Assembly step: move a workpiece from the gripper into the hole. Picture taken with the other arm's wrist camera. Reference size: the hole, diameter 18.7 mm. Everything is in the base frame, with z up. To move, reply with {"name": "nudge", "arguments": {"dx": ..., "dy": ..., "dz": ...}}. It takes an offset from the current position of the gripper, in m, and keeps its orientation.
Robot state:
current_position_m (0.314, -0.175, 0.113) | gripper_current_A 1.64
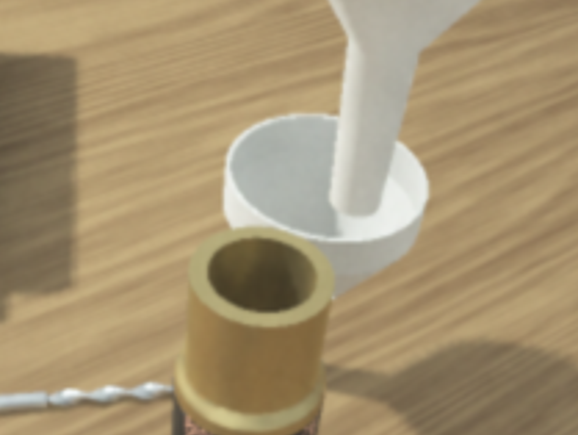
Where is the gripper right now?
(0.314, -0.175, 0.113)

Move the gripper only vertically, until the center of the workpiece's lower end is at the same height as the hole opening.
{"name": "nudge", "arguments": {"dx": 0.000, "dy": 0.000, "dz": -0.011}}
